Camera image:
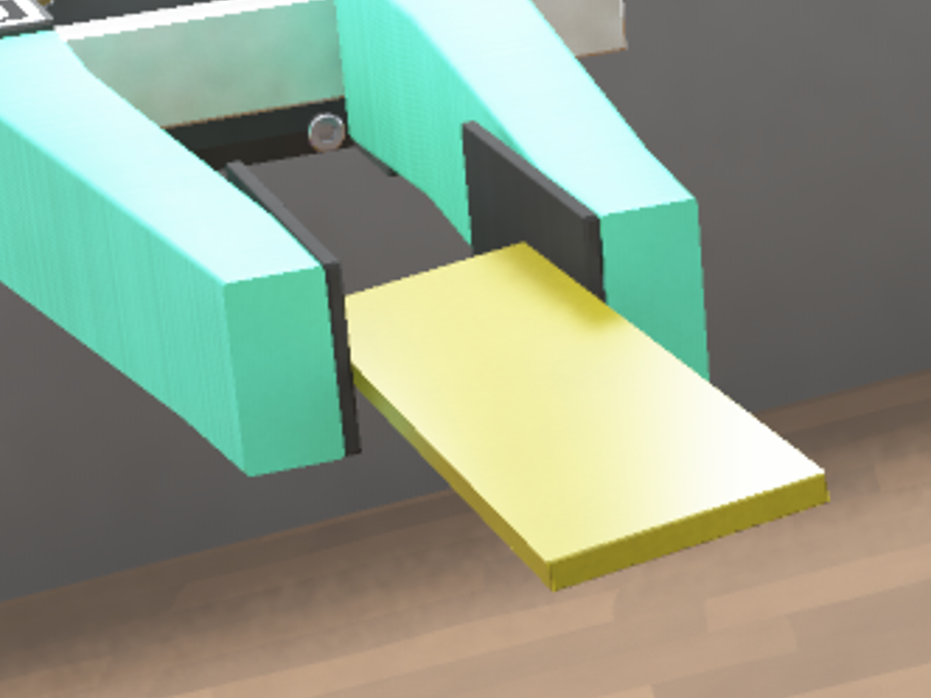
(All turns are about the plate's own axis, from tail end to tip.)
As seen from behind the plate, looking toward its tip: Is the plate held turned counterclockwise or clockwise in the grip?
clockwise

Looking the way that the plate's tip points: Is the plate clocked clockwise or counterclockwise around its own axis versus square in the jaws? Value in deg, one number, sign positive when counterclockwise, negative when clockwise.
-6.8

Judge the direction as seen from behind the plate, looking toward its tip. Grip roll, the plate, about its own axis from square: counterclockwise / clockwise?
clockwise
